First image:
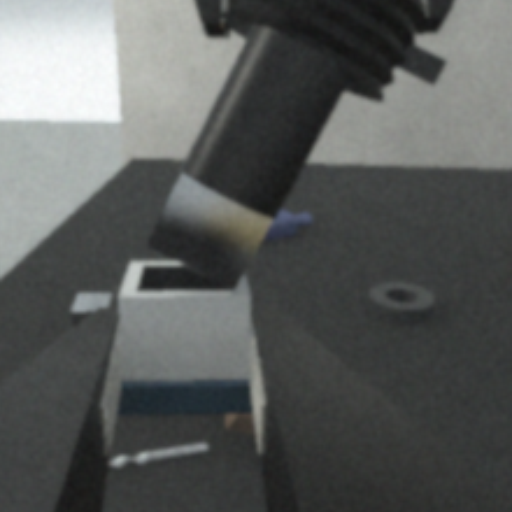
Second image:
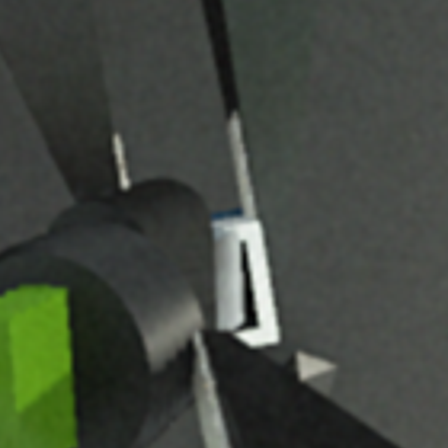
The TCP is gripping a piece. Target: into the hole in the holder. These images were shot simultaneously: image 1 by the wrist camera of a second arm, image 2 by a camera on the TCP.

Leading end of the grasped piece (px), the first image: [195, 260]
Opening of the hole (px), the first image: [185, 277]
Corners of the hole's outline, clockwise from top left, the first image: [143, 265], [229, 264], [233, 290], [135, 291]
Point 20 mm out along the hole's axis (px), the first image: [184, 182]
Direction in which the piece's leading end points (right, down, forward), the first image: [-0.45, 0.88, 0.14]
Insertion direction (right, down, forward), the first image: [0.01, 0.98, 0.20]
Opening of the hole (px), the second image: [208, 292]
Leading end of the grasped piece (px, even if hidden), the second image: [197, 272]
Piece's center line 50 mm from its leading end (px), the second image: [84, 344]
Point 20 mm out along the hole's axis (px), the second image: [222, 307]
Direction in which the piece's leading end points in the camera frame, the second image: [0.43, -0.19, 0.89]
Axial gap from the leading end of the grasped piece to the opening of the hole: 4.9 mm
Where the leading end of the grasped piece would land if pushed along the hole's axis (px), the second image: [194, 269]
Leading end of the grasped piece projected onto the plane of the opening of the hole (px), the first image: [195, 284]
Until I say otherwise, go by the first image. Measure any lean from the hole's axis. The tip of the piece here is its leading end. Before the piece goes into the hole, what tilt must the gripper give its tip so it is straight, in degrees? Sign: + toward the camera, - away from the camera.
-2°
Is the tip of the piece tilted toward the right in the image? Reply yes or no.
no
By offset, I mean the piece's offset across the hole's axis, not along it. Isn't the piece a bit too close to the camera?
Yes
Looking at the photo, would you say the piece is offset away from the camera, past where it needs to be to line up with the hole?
No
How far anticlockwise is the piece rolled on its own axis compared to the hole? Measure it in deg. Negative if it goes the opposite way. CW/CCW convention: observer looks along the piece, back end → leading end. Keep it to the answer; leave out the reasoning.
-8
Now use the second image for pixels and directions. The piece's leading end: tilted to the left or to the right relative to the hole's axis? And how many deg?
Right, 27 degrees
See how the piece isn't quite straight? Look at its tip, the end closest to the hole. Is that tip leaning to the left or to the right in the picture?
Right
